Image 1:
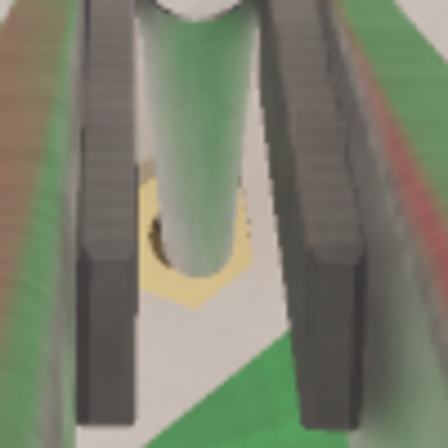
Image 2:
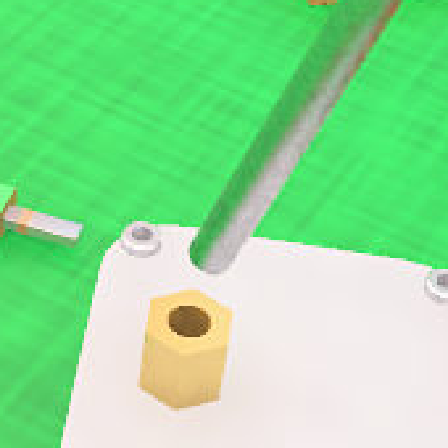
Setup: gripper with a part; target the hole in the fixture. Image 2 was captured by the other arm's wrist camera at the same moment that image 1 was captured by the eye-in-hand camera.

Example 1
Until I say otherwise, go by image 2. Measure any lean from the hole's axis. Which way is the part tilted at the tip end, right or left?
Left
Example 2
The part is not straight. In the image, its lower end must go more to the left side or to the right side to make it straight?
right
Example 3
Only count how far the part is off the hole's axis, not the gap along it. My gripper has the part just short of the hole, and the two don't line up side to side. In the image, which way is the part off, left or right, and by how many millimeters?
Right, 1.4 mm
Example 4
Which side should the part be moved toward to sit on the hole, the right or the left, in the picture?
left
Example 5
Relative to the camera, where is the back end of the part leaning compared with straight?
Toward the camera
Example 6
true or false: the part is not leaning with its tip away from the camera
false
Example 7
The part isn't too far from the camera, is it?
No, it isn't.
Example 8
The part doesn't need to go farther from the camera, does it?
Yes, it does.
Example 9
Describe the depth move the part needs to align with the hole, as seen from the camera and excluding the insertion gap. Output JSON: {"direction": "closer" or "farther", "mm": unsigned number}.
{"direction": "farther", "mm": 2.5}
